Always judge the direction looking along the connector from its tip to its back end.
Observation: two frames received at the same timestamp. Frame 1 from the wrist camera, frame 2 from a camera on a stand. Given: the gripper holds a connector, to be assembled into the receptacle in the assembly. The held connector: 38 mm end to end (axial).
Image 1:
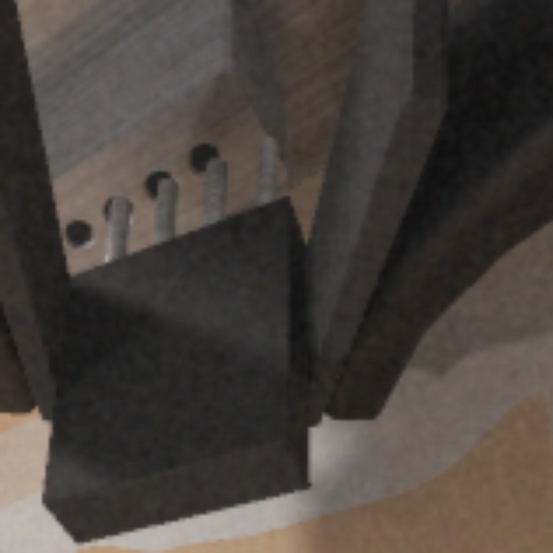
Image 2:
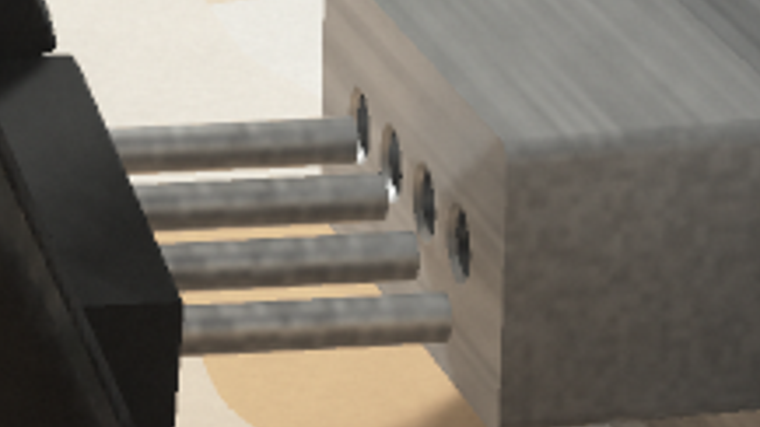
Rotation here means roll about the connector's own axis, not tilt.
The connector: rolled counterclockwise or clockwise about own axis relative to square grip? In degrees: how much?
Clockwise, 24°
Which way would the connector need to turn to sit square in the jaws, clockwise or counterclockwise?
Counterclockwise
